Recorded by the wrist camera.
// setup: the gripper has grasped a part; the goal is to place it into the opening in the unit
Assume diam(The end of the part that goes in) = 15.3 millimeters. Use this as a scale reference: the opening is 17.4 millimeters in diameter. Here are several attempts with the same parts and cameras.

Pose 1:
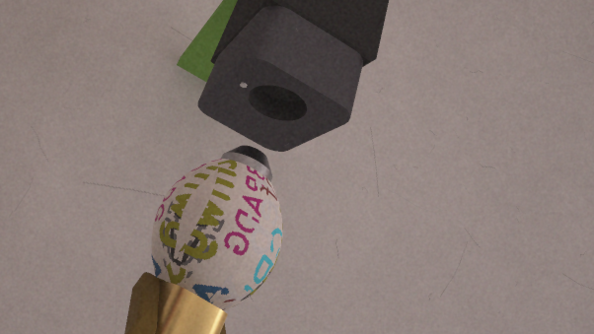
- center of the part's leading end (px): (252, 154)
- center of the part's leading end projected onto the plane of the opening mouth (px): (268, 108)

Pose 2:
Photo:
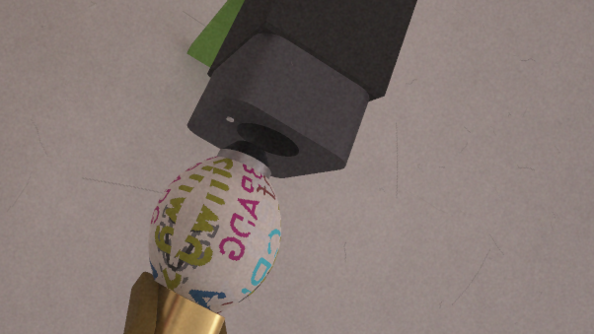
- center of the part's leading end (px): (250, 148)
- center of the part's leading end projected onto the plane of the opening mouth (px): (254, 141)

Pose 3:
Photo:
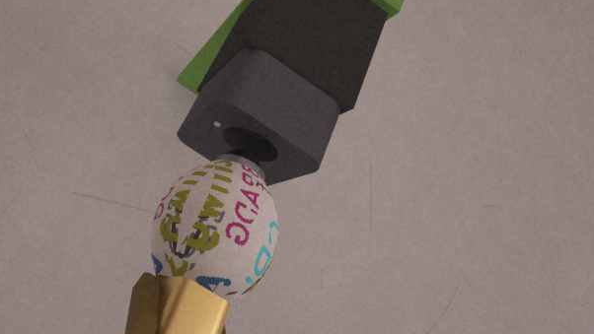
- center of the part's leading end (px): (244, 157)
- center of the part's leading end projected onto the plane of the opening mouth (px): (248, 149)

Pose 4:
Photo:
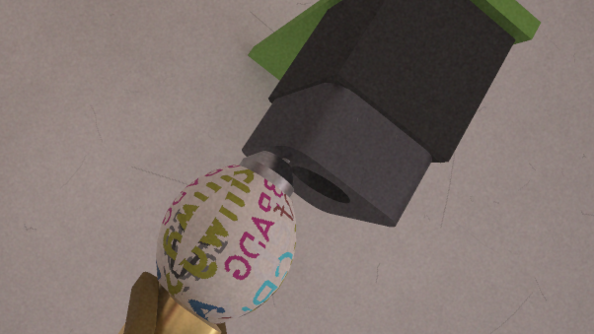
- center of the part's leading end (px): (277, 160)
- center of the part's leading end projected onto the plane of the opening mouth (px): (281, 154)

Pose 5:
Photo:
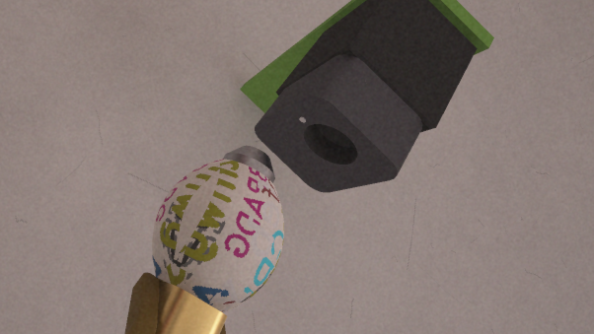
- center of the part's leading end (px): (255, 154)
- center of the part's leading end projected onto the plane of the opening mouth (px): (293, 104)

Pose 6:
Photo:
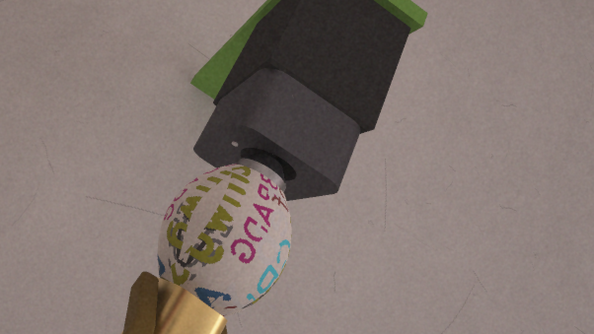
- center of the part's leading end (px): (268, 162)
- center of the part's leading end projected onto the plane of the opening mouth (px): (269, 159)
